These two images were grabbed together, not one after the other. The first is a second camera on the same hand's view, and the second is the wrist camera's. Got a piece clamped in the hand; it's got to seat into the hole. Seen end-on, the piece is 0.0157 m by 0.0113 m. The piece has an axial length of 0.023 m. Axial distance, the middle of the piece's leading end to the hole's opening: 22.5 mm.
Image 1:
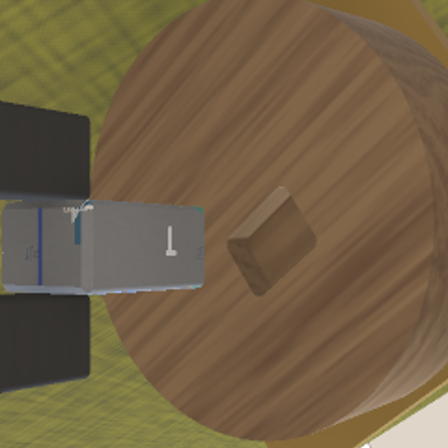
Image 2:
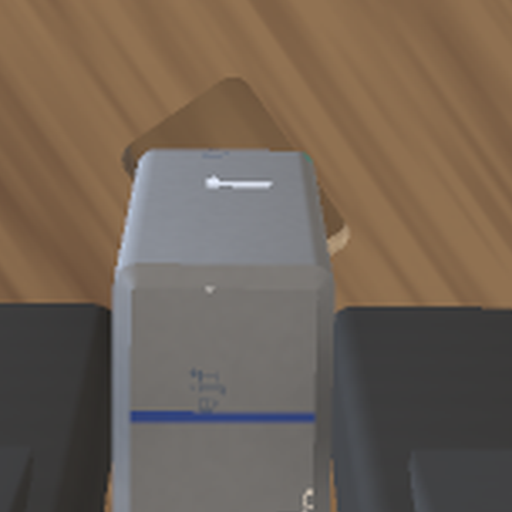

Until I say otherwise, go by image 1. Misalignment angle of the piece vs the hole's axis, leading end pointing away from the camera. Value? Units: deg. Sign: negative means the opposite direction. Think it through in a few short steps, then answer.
If it were straight, the piece would be seen about 46° from end-on
It's seen about 41° from end-on
Its rear end leans 46 - 41 = 5° towards the camera, so its leading end points away from the camera
Answer: 5

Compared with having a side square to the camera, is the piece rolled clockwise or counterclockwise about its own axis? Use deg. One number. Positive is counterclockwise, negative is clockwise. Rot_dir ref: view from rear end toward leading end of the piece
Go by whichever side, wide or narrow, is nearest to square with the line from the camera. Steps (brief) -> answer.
Across its leading end, its midline runs from x=165, y=214 to x=165, y=279
Square to the camera, that would run from x=165, y=214 to x=165, y=279
So it's rolled about 0°
Answer: 0

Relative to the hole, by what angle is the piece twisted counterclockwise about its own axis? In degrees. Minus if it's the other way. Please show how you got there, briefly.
Across its leading end, its midline runs from x=165, y=214 to x=165, y=279
Matched to the hole, that would run from x=151, y=220 to x=180, y=273
So it's rolled about 36° clockwise
Answer: -36

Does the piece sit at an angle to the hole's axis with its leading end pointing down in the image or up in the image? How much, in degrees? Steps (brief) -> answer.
Leading end at x=165, y=247
20 mm back along its center line: x=56, y=247
If it were straight, that would be at x=48, y=256
The difference has a component of 8.5 px up in the image
At about 8.04 px/mm, that's 8.5 / 8.04 = 1.1 mm
Its rear end leans asin(1.1 / 20) = 3° that way, so its leading end points down in the image
Answer: Down, 3 degrees

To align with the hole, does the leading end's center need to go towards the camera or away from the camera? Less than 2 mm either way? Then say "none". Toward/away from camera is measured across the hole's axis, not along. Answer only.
none
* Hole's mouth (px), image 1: x=269, y=242
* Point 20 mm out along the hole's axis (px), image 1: x=183, y=249
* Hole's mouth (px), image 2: x=235, y=196
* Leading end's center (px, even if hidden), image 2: x=224, y=262
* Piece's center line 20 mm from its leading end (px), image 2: x=222, y=396
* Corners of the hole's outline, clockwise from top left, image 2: x=113, y=154, x=237, y=69, x=356, y=238, x=232, y=322
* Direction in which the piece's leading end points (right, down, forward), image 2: [-0.02, -0.15, 0.99]
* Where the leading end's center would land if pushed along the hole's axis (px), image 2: x=242, y=184
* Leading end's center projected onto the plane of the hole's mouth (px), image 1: x=265, y=239
